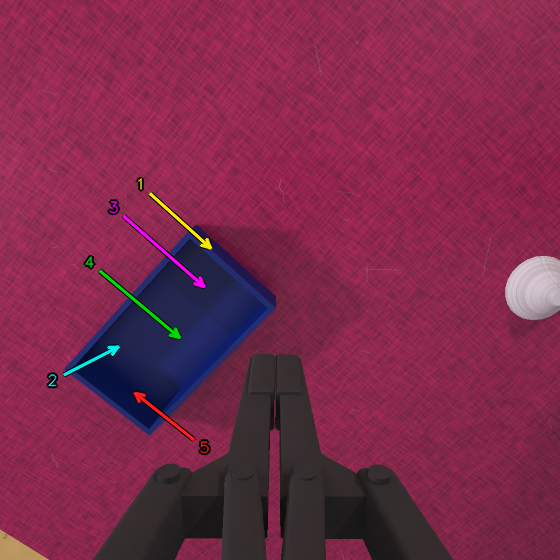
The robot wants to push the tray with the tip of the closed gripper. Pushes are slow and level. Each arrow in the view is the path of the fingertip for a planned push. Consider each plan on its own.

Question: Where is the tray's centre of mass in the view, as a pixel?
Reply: (174, 329)

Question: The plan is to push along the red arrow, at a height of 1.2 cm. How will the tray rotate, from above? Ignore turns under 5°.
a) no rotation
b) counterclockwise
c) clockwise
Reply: c

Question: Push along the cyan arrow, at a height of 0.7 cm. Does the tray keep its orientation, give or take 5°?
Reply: Yes
